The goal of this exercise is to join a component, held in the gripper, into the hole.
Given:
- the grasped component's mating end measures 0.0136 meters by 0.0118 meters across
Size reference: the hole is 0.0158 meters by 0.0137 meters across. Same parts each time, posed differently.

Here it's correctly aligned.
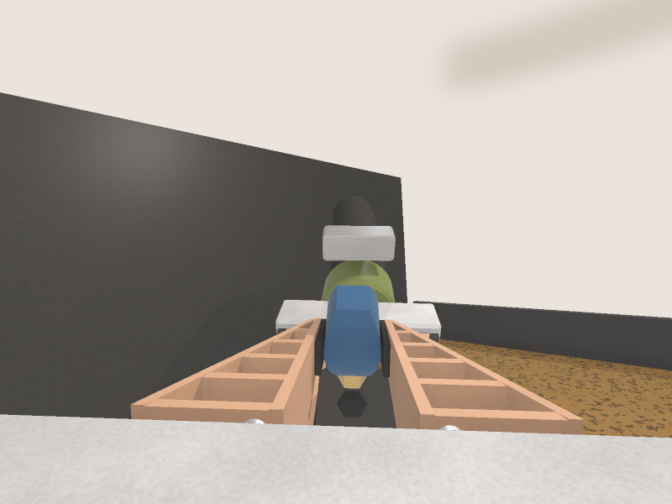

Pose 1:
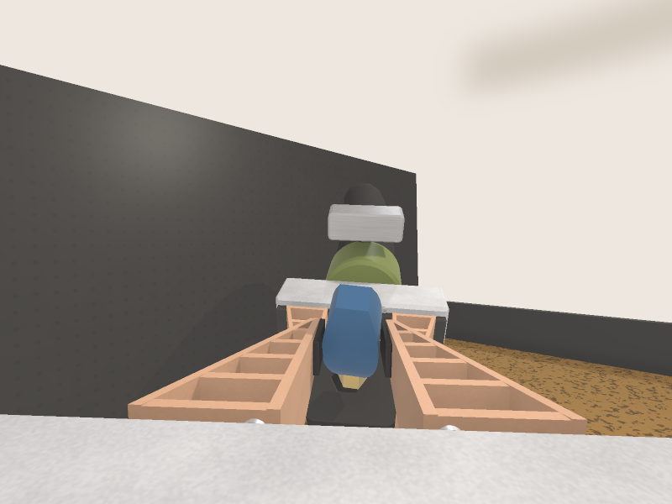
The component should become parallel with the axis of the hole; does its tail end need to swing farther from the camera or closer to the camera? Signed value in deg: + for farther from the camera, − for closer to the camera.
0.0

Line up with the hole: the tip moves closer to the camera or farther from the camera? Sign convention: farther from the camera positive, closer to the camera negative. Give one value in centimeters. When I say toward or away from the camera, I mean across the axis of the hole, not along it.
0.3

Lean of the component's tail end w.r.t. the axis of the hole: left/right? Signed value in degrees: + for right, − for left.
0.0
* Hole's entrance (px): [347, 377]
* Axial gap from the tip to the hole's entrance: 0.6 cm

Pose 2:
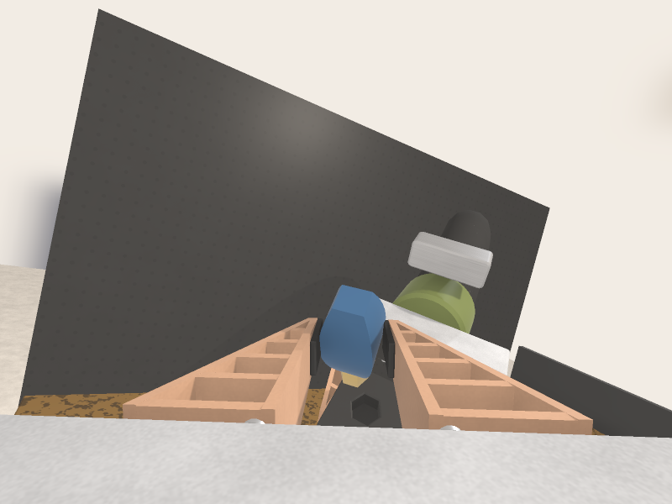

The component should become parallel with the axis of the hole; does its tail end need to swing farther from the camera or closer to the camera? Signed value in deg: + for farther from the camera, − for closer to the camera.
2.6

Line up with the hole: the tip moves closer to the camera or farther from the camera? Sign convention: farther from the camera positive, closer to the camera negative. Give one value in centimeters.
-0.5

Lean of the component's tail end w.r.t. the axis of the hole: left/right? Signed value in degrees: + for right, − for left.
-1.1
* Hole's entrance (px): [365, 408]
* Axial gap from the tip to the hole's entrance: 2.4 cm

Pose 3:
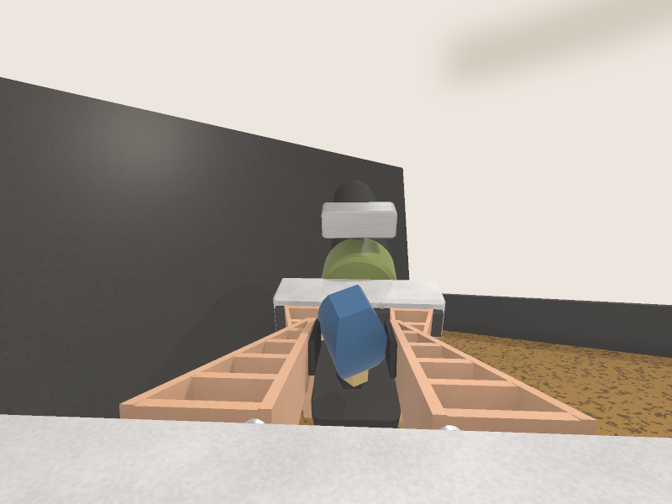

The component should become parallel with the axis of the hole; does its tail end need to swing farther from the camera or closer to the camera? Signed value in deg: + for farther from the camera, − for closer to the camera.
2.8

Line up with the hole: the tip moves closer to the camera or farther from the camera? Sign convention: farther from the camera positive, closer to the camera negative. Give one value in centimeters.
0.3

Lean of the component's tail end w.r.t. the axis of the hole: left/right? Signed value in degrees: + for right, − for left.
-2.6
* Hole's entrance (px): [351, 374]
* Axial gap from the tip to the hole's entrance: 0.7 cm

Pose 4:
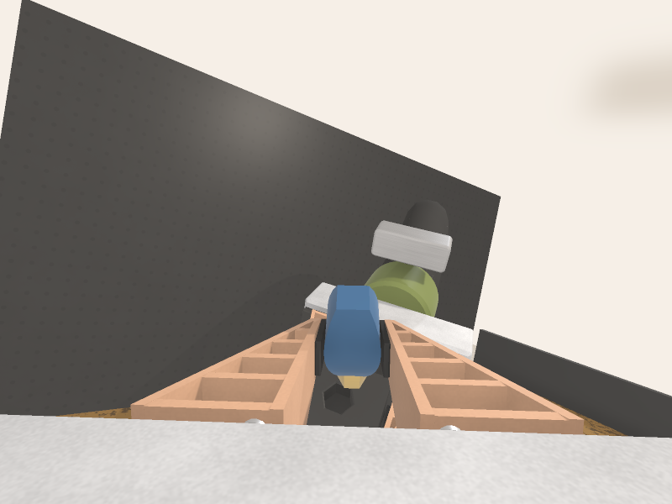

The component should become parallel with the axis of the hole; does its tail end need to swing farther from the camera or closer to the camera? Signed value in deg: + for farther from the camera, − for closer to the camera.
-0.2

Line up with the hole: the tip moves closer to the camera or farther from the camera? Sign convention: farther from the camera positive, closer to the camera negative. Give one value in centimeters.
-0.2

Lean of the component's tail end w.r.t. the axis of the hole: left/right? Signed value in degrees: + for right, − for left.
-1.5
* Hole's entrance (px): [338, 397]
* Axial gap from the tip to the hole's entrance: 1.8 cm
